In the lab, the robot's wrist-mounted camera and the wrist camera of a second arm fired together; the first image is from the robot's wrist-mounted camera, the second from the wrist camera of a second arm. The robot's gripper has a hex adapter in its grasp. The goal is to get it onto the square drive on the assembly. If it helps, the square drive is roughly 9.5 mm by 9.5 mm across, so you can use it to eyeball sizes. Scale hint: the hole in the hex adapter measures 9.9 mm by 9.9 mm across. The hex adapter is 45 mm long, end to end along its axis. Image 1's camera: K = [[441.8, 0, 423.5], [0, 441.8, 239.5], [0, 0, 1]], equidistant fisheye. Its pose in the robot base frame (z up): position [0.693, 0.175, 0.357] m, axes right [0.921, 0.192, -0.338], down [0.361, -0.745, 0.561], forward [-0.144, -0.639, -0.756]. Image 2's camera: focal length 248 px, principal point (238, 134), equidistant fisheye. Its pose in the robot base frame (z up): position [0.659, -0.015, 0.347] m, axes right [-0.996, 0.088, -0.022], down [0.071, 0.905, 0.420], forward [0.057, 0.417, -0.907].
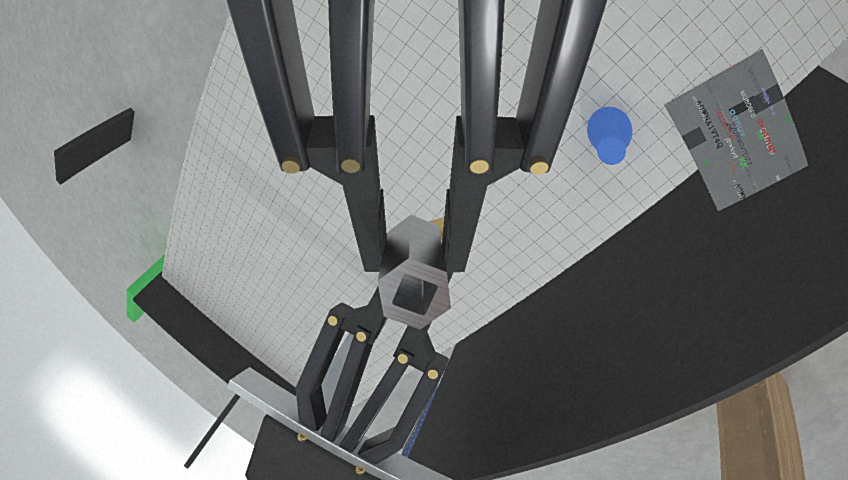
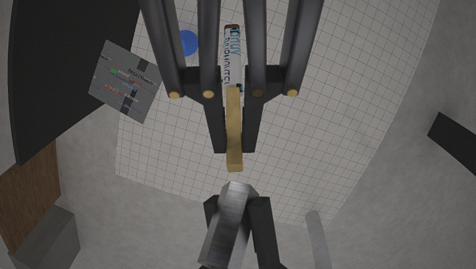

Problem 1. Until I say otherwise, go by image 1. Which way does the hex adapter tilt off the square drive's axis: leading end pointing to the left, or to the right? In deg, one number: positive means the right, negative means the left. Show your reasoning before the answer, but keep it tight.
Leading end at (414, 242)
30 mm back along its center line: (414, 273)
If it were straight, that would be at (393, 252)
The difference has a component of 19.8 px to the right
At about 3.23 px/mm, that's 19.8 / 3.23 = 6.1 mm
Its rear end leans asin(6.1 / 30) = 12° that way, so its leading end points to the left
=> -12

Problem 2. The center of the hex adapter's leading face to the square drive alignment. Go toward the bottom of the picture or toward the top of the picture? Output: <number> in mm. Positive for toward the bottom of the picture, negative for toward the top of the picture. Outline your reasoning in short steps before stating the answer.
Leading end at (414, 242), square drive at (431, 237)
Gap along the axis ≈ 14.3 mm
Pushed straight on, it lands at (422, 238)
Its miss has a component of 1.7 px toward the bottom of the picture
Scale that way ≈ 2.51 px/mm
Offset = 1.7 / 2.51 = 0.7 mm
=> -0.7

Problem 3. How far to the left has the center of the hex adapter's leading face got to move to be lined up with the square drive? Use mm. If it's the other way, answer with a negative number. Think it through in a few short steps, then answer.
Leading end at (414, 242), square drive at (431, 237)
Gap along the axis ≈ 14.3 mm
Pushed straight on, it lands at (422, 238)
Its miss has a component of 9.1 px to the left
Scale that way ≈ 2.48 px/mm
Offset = 9.1 / 2.48 = 3.7 mm
=> -3.7

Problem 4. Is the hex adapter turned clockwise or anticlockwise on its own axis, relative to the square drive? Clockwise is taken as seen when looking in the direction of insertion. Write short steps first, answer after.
Across its leading end, its midline runs from (389, 232) to (440, 252)
Matched to the square drive, that would run from (388, 233) to (440, 251)
So it's rolled about 2° clockwise
=> Clockwise

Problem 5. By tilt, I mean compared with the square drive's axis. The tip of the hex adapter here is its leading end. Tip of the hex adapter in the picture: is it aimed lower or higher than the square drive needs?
higher

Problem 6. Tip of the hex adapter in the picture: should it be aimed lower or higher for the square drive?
lower
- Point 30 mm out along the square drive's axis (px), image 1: (415, 245)
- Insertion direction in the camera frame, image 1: [0.19, -0.10, 0.98]
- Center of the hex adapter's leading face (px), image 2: (240, 190)
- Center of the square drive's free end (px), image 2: (235, 169)
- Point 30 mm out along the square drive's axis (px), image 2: (236, 218)
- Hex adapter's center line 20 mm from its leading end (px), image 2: (231, 222)
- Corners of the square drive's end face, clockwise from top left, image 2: (227, 166), (241, 165), (242, 171), (228, 172)
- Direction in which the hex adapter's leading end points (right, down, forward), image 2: [0.25, -0.74, 0.63]
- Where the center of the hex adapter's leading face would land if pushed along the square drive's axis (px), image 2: (240, 167)
